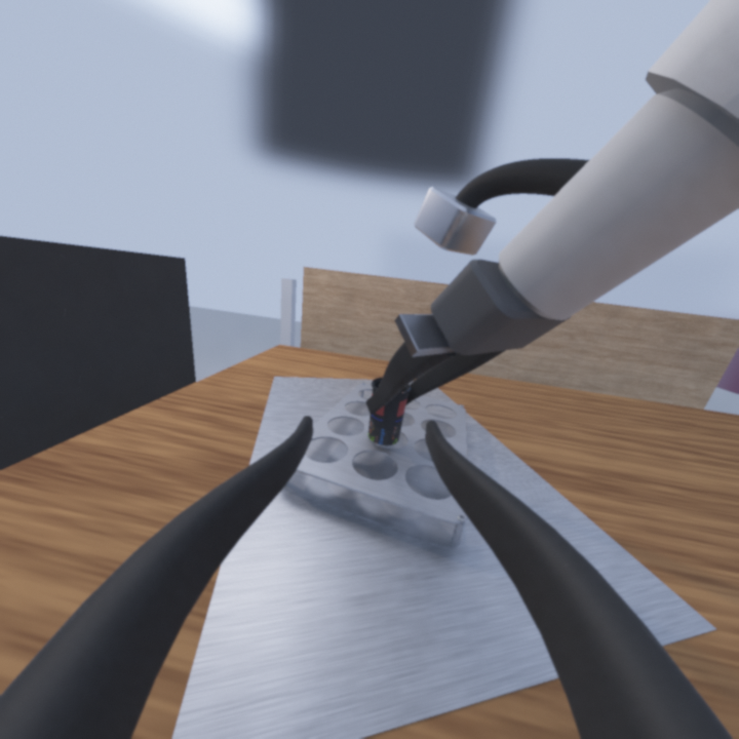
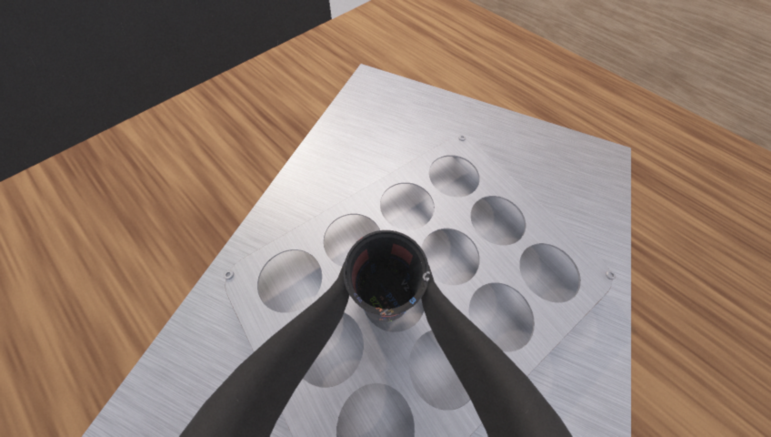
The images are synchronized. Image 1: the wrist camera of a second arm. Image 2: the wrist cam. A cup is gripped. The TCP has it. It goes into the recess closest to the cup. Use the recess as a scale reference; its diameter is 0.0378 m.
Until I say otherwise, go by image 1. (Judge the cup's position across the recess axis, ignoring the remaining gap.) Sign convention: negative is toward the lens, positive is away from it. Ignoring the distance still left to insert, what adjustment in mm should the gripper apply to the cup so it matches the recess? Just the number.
2.7

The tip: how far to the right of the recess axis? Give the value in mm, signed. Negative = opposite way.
-4.6

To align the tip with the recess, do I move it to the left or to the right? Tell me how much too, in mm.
right, 4.6 mm

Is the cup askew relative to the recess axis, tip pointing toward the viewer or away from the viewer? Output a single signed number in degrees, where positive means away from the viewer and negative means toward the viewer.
2
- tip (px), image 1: (383, 436)
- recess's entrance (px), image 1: (388, 437)
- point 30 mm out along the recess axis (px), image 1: (392, 409)
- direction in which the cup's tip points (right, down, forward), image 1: [-0.10, 0.93, 0.34]
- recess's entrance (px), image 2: (394, 297)
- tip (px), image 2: (385, 294)
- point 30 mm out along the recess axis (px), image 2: (398, 285)
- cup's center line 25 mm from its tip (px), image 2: (385, 284)
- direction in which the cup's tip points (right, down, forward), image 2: [-0.01, 0.45, 0.89]
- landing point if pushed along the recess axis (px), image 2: (385, 294)
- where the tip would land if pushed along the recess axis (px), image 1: (383, 437)

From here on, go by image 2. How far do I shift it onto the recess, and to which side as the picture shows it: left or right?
5.2 mm to the right

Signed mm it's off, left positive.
5.2 mm

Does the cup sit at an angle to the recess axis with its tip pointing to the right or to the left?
right

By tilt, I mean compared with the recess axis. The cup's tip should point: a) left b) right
a
